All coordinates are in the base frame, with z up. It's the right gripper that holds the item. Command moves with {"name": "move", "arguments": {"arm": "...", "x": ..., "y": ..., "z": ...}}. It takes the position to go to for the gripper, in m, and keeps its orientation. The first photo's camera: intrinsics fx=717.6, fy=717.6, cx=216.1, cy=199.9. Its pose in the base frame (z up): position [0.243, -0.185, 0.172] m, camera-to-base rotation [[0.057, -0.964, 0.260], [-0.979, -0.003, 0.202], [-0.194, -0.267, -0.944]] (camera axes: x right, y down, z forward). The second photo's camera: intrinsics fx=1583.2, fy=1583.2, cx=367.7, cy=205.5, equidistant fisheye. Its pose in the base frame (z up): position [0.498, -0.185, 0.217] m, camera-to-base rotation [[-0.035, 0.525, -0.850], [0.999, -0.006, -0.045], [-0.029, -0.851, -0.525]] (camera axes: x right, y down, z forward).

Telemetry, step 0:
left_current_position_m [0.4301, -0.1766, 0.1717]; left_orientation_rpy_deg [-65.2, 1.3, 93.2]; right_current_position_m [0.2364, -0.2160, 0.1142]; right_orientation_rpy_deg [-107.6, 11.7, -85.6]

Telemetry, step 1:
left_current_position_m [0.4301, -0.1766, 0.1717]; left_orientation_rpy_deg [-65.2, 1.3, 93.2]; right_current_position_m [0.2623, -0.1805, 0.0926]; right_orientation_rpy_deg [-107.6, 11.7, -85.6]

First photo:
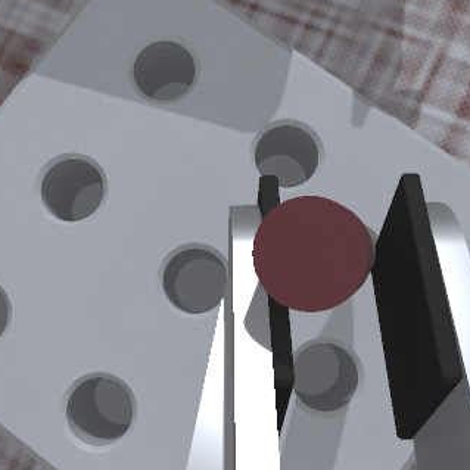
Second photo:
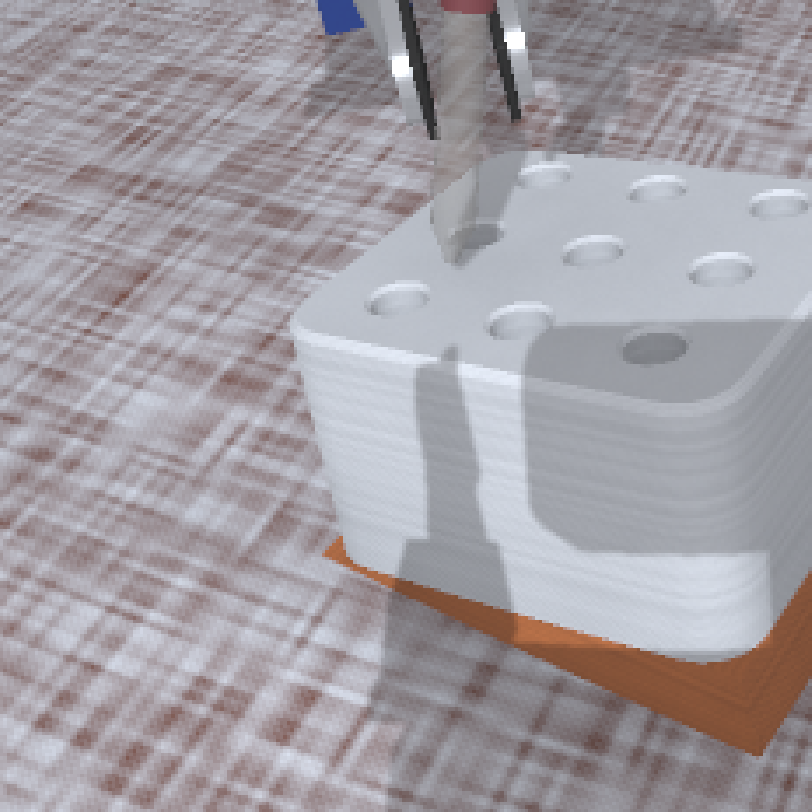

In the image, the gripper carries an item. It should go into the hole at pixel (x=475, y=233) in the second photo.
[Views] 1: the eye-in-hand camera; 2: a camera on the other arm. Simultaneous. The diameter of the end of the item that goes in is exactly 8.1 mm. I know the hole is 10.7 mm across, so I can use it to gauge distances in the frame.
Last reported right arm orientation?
[-107.6, 11.7, -85.6]
